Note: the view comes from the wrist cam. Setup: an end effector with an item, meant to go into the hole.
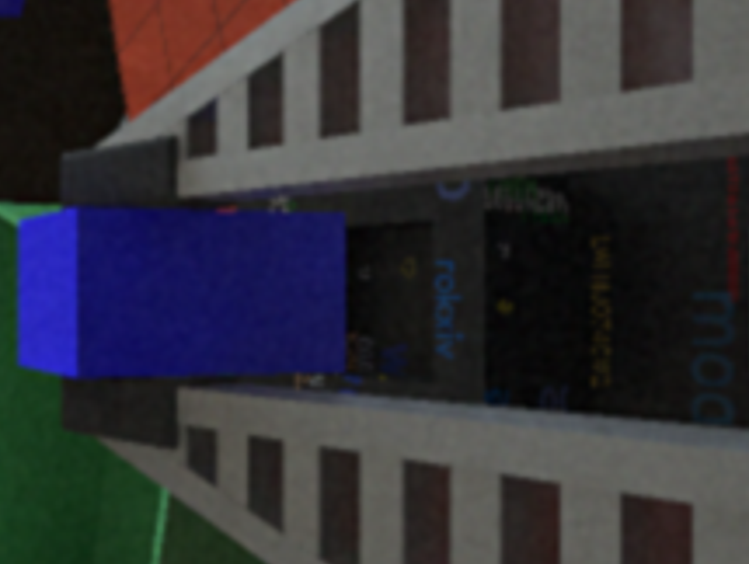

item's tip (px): (296, 292)
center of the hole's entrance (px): (358, 301)
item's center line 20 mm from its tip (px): (136, 292)
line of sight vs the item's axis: 56°
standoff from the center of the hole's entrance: 32 mm
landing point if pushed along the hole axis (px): (456, 292)
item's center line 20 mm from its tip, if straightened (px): (172, 292)
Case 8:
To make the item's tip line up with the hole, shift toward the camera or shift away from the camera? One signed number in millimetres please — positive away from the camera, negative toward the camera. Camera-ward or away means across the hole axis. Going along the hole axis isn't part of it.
14
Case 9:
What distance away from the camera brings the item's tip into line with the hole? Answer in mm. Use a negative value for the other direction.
14
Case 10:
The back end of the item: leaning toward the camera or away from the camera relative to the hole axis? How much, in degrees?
19° away
